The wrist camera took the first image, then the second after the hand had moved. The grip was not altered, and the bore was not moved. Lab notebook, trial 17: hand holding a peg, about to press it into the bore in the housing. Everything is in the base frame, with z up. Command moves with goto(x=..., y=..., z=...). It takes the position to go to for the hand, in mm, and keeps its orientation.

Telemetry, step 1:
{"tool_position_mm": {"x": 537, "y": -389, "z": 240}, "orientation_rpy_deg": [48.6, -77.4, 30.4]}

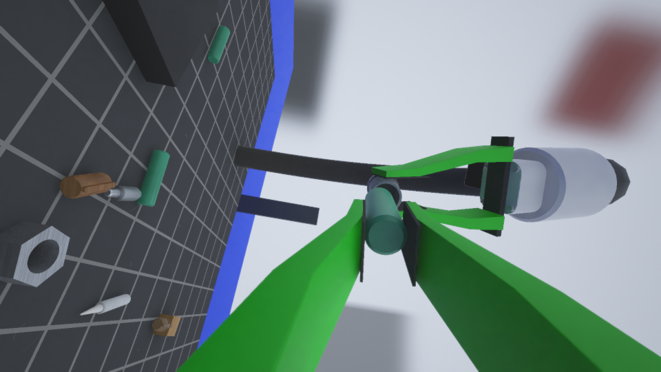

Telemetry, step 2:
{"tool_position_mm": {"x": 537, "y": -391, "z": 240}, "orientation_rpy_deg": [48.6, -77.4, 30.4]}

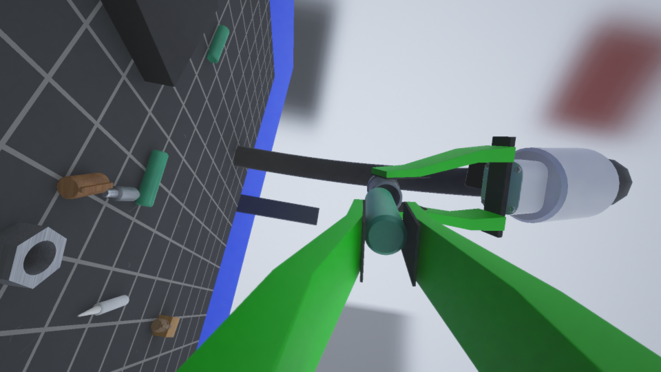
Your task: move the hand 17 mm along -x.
goto(x=520, y=-391, z=240)
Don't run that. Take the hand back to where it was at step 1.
goto(x=537, y=-389, z=240)
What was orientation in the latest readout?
[48.6, -77.4, 30.4]
